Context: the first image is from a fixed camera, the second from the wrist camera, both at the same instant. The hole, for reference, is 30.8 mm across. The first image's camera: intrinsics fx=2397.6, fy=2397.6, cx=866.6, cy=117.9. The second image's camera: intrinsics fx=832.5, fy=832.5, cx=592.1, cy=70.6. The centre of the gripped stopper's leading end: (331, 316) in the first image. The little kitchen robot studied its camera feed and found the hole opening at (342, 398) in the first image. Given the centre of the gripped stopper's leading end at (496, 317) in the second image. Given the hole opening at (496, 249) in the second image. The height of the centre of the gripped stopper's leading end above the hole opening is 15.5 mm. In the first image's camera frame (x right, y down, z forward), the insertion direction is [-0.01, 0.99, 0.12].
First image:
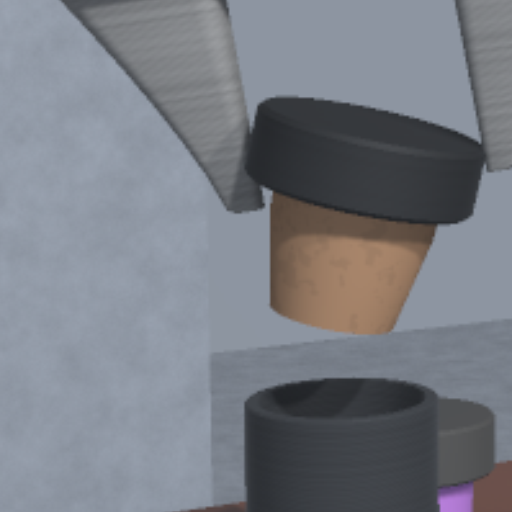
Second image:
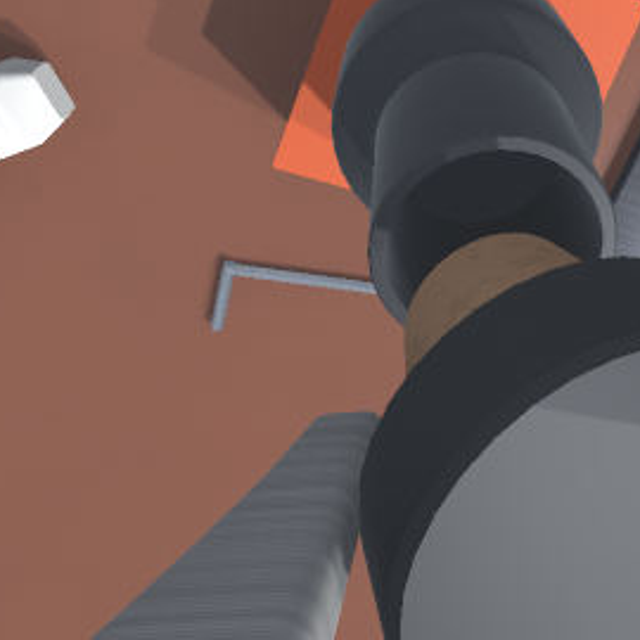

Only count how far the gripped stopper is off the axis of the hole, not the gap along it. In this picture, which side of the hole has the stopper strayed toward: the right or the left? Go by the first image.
It has strayed toward the left.
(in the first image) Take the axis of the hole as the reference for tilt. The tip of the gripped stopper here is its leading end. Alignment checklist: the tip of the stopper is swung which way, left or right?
left
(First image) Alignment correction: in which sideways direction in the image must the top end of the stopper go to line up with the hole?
Left
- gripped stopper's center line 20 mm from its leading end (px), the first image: (354, 211)
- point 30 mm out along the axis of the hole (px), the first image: (340, 238)
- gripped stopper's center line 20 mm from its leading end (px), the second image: (558, 421)
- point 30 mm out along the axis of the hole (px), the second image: (526, 393)
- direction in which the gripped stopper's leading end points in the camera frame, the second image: [-0.42, -0.29, 0.86]
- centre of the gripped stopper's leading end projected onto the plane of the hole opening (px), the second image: (484, 251)
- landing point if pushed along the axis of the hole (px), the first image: (332, 398)
